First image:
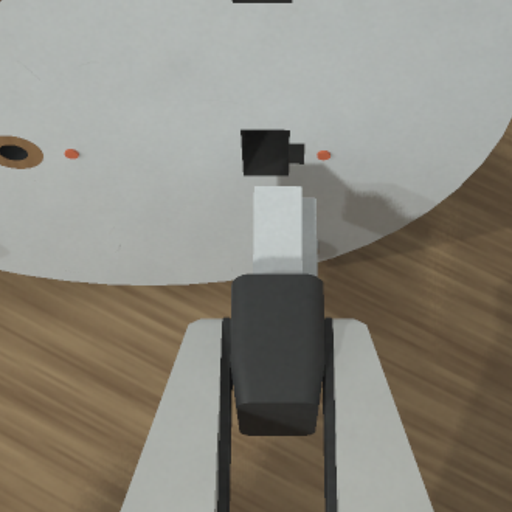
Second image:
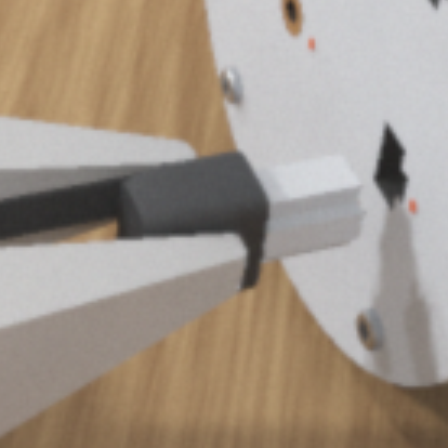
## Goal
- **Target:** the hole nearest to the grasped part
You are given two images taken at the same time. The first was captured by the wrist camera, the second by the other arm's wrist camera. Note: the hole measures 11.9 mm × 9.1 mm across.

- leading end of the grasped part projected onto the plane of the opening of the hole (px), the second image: (390, 190)
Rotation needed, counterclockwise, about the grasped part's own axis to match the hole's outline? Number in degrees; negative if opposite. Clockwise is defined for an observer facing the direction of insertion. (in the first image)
0
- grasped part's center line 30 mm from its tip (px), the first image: (277, 402)
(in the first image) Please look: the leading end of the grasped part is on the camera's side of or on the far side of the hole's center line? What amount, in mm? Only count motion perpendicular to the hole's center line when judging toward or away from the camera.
far side, 3 mm
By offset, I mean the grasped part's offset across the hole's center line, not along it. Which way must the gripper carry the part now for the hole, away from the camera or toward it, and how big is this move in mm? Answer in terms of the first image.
Toward the camera, 3 mm.
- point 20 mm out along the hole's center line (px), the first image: (264, 277)
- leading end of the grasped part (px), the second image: (347, 198)
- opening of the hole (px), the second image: (389, 165)
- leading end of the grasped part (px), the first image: (277, 205)
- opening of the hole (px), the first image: (265, 153)
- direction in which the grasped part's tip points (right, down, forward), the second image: [0.91, -0.15, 0.38]
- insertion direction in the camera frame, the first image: [0.00, -0.92, 0.38]
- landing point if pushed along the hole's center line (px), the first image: (277, 165)
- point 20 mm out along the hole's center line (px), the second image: (259, 190)
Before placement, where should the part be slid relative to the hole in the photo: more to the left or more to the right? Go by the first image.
It should be slid more to the left.
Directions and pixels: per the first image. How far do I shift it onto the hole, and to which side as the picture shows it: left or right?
2 mm to the left
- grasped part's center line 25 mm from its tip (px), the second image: (181, 232)
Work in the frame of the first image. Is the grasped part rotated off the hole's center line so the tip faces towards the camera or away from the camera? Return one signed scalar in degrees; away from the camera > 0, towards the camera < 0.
-1
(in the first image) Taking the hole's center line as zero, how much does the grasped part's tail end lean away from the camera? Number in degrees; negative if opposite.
1
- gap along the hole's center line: 7 mm
